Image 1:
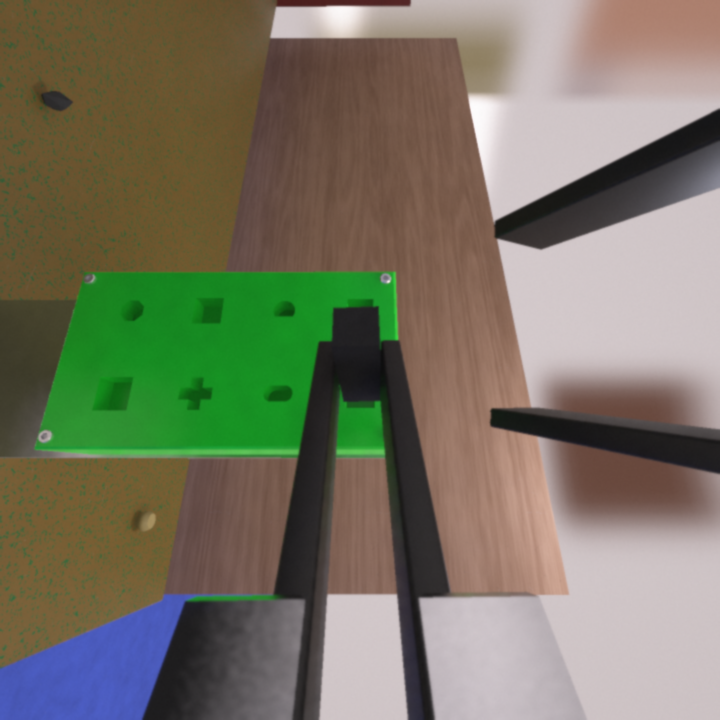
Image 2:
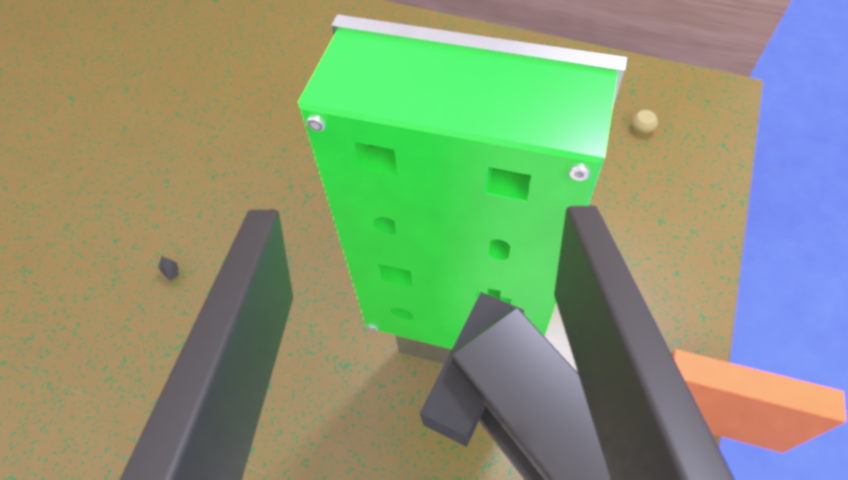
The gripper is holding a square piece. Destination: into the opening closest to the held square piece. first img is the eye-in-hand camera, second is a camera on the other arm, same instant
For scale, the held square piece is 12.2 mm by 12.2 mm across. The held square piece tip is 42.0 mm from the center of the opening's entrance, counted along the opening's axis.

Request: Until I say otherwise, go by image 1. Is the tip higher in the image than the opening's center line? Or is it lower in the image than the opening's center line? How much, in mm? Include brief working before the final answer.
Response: Tip at [361, 385], opening at [360, 393]
Gap along the axis ≈ 42.0 mm
Pushed straight in, it lands at [361, 408]
Its miss has a component of 14.7 px down in the image
Scale that way ≈ 2.15 px/mm
Offset = 14.7 / 2.15 = 6.8 mm
Answer: 6.8 mm lower

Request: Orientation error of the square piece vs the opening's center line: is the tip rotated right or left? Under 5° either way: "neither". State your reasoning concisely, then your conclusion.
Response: Tip at [361, 385]
30 mm back along its center line: [356, 336]
If it were straight, that would be at [361, 356]
The difference has a component of 4.8 px left
At about 3.78 px/mm, that's 4.8 / 3.78 = 1.3 mm
Its rear end leans asin(1.3 / 30) = 2° that way, so its tip points right
Answer: neither

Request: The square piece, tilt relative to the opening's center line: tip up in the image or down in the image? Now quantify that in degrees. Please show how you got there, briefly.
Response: Tip at [361, 385]
30 mm back along its center line: [356, 336]
If it were straight, that would be at [361, 356]
The difference has a component of 21.1 px up in the image
At about 3.54 px/mm, that's 21.1 / 3.54 = 6.0 mm
Its rear end leans asin(6.0 / 30) = 12° that way, so its tip points down in the image
Answer: 12° down
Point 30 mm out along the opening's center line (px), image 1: [360, 375]
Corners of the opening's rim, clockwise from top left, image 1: [346, 380], [374, 380], [374, 407], [346, 407]
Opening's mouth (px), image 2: [507, 184]
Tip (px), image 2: [501, 310]
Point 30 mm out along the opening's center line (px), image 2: [486, 267]
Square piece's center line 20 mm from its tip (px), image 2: [469, 376]
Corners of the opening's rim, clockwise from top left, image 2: [488, 167], [530, 175], [525, 201], [486, 193]
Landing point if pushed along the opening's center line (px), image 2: [529, 188]

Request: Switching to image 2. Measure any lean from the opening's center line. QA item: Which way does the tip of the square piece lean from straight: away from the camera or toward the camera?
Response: The tip leans 3° toward the camera.

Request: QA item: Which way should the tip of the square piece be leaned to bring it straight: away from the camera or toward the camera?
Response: The tip should be leaned 3° away from the camera.
